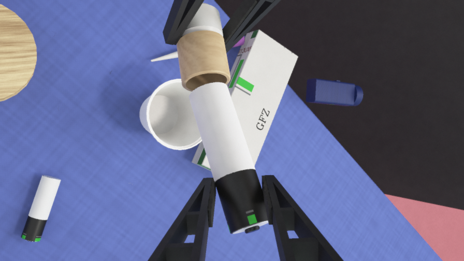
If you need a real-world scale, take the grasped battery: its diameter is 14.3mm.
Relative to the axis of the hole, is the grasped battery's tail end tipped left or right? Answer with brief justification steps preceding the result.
Leading end at (207,91)
50 mm back along its center line: (251,227)
If it were straight, that would be at (229,233)
The difference has a component of 22.1 px right
At about 3.1 px/mm, that's 22.1 / 3.1 = 7.1 mm
Its tail end leans asin(7.1 / 50) = 8° that way, so its leading end points left
Answer: Right

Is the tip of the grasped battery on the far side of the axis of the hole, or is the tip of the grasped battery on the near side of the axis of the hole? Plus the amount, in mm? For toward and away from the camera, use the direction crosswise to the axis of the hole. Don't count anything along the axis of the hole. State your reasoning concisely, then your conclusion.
Leading end at (207,91), hole at (206,82)
Gap along the axis ≈ 2.6 mm
Pushed straight in, it lands at (206,85)
Its miss has a component of 2.4 px to the far side
Scale that way ≈ 1.16 px/mm
Offset = 2.4 / 1.16 = 2.1 mm
Answer: Far side, 2.1 mm
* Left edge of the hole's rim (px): (185,85)
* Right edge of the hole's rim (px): (227,79)
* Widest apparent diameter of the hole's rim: 42 px
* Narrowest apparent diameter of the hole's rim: 17 px
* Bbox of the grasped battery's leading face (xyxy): [188, 81, 226, 100]
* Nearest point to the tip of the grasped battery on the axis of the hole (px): (207,89)
